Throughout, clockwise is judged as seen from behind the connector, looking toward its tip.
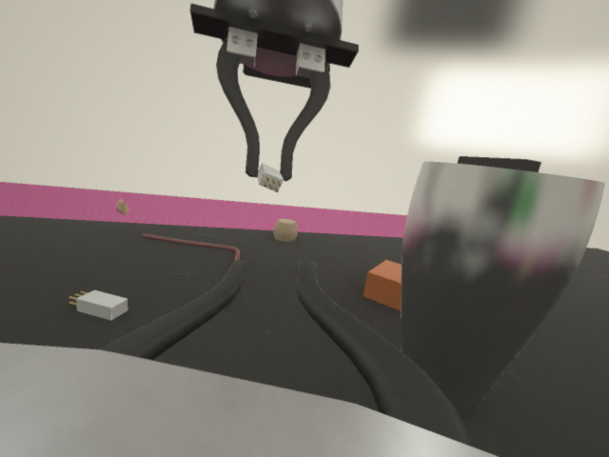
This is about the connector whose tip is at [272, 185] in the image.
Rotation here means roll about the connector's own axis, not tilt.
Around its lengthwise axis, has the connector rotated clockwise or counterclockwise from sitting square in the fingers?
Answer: counterclockwise
